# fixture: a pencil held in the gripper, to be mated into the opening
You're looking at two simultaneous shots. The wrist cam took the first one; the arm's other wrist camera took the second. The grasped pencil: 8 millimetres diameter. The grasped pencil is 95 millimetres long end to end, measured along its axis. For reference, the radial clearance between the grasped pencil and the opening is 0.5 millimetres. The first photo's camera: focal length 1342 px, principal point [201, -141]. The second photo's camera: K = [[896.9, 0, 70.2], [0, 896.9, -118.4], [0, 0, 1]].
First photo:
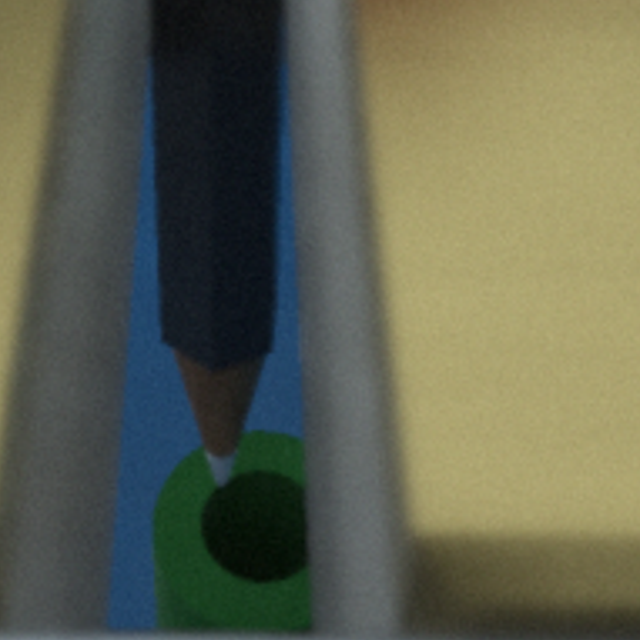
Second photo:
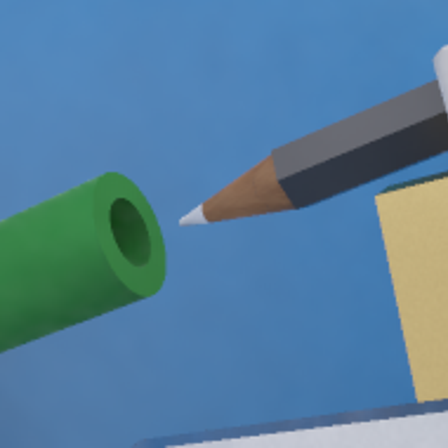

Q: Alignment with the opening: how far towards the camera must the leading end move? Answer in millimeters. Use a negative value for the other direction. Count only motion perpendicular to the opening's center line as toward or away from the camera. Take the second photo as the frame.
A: -4

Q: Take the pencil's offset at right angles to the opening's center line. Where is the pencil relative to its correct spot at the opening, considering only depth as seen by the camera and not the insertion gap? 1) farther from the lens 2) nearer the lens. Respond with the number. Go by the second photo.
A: 2

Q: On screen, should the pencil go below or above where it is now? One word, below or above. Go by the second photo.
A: above
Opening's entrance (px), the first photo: [261, 524]
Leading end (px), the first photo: [221, 479]
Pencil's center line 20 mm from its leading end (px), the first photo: [220, 269]
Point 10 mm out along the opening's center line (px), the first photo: [263, 435]
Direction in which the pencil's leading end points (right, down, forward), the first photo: [0.01, 0.87, 0.49]
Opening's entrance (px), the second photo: [130, 231]
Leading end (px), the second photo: [180, 223]
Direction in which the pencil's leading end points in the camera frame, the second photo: [-0.77, 0.49, 0.40]
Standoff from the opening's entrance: 9 mm
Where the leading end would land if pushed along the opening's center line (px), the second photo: [119, 248]
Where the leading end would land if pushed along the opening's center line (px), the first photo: [221, 564]

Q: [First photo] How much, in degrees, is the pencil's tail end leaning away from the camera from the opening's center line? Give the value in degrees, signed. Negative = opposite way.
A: 0

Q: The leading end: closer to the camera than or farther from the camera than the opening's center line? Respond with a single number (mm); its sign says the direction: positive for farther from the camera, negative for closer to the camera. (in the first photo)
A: -3

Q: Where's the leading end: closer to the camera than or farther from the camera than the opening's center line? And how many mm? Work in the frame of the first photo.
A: 3 mm closer
